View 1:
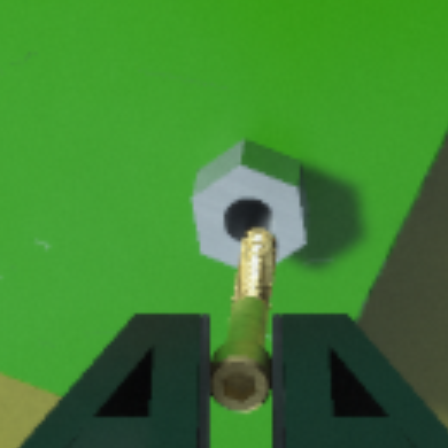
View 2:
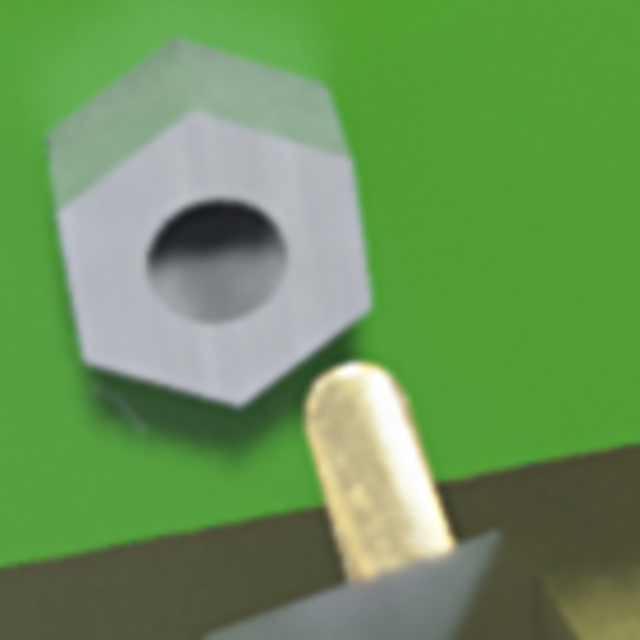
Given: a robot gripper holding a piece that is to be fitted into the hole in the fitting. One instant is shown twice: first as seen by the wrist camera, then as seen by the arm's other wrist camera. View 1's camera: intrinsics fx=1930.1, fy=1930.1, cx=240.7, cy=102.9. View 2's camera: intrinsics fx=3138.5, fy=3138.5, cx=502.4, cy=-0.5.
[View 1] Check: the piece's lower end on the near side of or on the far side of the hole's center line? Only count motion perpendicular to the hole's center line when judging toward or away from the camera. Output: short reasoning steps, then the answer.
View 1: tip at [260, 244], hole at [249, 221]
View 2: tip at [355, 407], hole at [217, 261]
Let g be the gap along the axis, d the offset away from view 1's camera, and s the offset to the right in view 1
s ≈ 1.2 mm
In view 1 it looks 1.7 mm out along the axis: 0.45 g + 0.89 d - 0.01 s = 1.7
In view 2 it looks 2.9 mm across the axis (right is positive): -0.98 d + 0.18 s = 2.9
Solving: g = 9.2 mm, d = -2.7 mm
=> near side
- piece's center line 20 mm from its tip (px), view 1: [241, 368]
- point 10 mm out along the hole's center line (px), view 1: [240, 274]
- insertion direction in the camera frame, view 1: [0.08, -0.39, 0.92]
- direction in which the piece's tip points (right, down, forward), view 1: [0.08, -0.39, 0.92]
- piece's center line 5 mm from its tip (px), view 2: [381, 498]
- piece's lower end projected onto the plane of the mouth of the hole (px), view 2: [311, 258]
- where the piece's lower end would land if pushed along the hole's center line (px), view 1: [267, 194]
